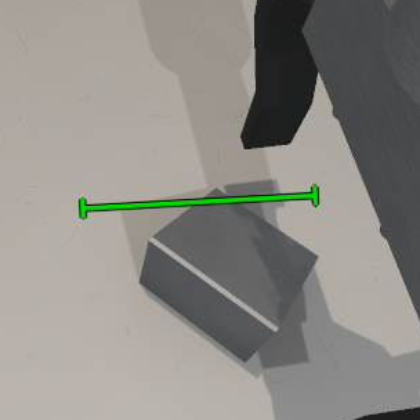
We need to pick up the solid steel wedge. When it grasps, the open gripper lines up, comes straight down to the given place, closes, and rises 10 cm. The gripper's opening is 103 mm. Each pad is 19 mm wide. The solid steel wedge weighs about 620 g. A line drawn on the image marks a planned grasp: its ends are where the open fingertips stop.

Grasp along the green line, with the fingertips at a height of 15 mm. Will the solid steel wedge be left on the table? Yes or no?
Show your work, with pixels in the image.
Open fingertips: (82, 208) and (315, 195)
Way in: clear.
The fingers overlap it by 10 mm from their tips.
They meet a corner or a slope.
That's too steep for friction to hold.
Answer: Yes
